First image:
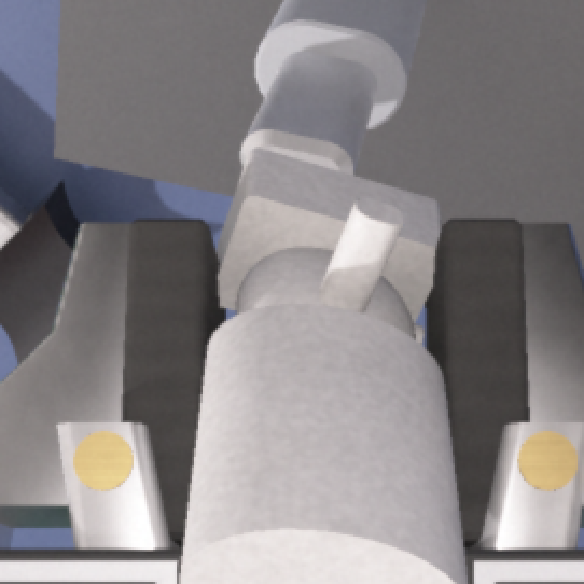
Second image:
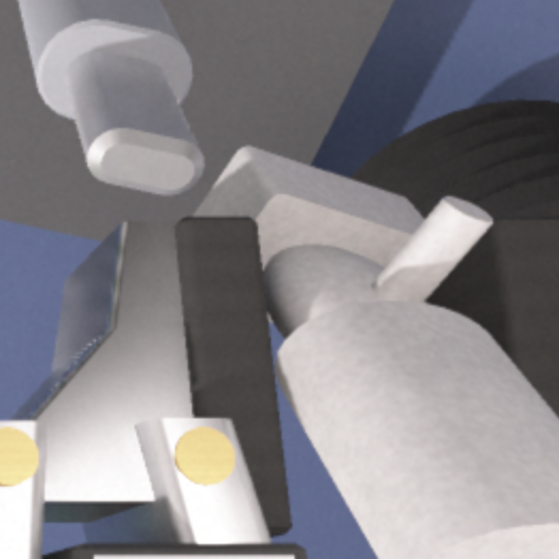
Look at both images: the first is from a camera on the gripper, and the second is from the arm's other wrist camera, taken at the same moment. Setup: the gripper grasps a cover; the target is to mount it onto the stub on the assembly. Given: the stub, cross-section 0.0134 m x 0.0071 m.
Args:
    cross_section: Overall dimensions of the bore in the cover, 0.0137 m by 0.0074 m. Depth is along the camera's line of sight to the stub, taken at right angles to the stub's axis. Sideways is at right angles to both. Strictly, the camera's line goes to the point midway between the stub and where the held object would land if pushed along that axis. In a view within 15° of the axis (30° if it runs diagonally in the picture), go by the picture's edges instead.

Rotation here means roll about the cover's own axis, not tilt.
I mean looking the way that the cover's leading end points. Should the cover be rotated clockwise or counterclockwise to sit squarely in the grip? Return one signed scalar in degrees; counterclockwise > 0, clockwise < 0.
19
